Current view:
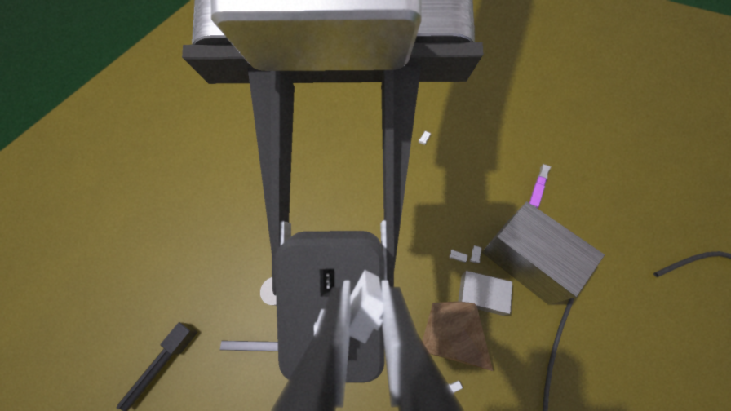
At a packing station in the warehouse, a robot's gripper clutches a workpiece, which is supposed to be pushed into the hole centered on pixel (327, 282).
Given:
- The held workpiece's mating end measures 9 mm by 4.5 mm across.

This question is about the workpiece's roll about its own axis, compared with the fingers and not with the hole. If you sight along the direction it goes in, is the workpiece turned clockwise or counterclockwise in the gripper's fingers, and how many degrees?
Clockwise, 29 degrees
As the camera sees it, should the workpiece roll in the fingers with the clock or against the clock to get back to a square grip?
against the clock
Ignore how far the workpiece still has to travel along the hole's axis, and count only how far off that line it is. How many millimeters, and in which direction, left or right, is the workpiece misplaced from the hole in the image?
11.4 mm, right
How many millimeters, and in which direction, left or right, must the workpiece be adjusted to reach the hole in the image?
11.4 mm, left
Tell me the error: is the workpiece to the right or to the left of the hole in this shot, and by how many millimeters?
To the right, 11.4 millimeters
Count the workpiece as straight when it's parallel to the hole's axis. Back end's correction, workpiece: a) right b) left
b
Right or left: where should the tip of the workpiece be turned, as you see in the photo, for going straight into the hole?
right
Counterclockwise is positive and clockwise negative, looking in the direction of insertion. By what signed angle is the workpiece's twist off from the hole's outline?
-29°
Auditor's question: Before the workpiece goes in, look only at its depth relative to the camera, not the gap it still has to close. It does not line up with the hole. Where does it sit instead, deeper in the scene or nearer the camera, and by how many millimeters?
Nearer the camera, 4.7 mm
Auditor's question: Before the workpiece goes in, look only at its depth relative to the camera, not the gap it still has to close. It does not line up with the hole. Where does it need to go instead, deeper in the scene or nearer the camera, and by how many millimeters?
Deeper in the scene, 4.7 mm
